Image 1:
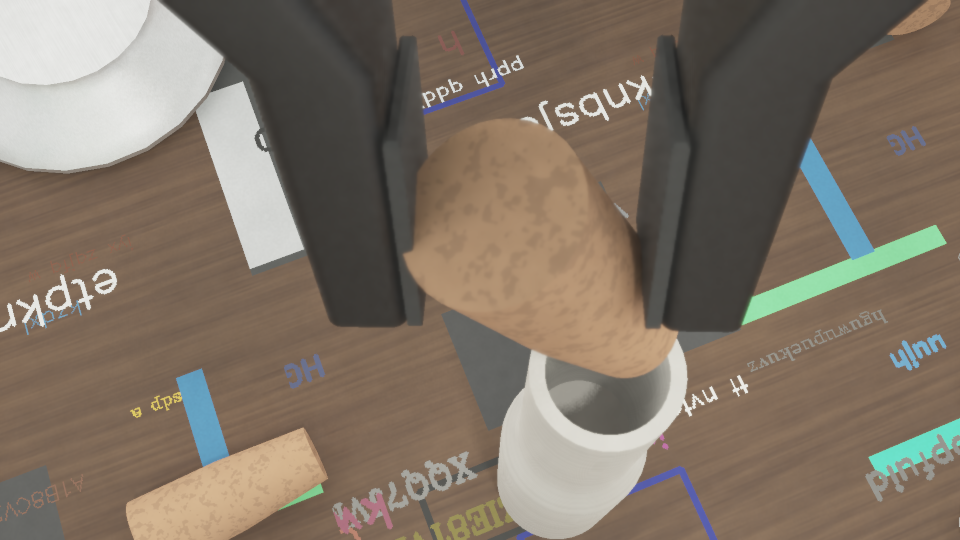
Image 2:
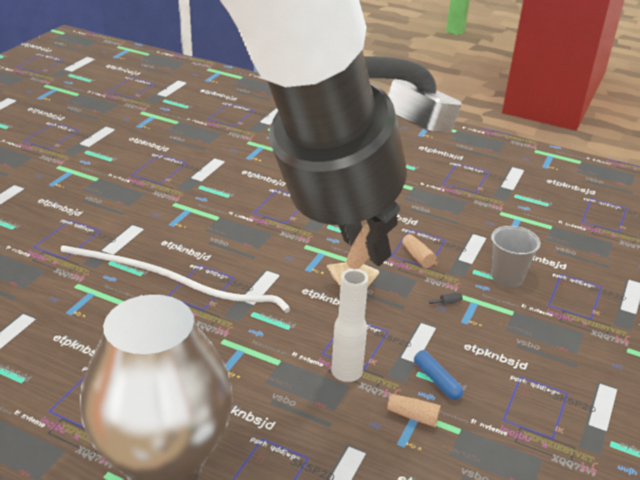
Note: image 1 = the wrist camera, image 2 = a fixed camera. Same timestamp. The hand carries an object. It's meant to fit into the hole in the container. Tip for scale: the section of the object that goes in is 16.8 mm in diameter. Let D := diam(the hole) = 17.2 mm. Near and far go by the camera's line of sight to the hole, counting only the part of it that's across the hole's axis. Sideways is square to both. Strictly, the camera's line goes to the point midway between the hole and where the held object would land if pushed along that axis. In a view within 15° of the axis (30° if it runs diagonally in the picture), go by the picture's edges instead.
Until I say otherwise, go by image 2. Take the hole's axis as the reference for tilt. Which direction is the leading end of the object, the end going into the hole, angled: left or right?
left
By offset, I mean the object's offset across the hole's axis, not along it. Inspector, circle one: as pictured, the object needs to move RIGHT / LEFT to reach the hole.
Right
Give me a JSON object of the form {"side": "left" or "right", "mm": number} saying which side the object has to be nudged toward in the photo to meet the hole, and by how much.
{"side": "right", "mm": 1.8}
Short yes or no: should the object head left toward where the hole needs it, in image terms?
No
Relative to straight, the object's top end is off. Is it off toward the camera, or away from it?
toward
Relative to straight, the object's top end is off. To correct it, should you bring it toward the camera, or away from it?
away
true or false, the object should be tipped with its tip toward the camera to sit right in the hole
true
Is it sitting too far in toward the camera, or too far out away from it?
Too far in toward the camera
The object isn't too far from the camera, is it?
No, it isn't.
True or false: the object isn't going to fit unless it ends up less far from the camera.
False
